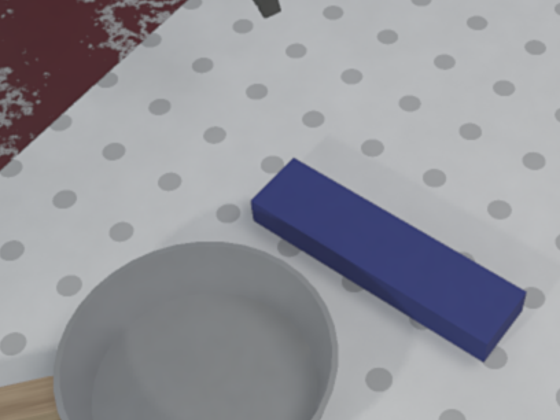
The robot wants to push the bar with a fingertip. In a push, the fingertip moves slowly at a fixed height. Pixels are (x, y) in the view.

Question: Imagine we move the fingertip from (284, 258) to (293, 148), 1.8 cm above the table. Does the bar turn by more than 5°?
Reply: Yes
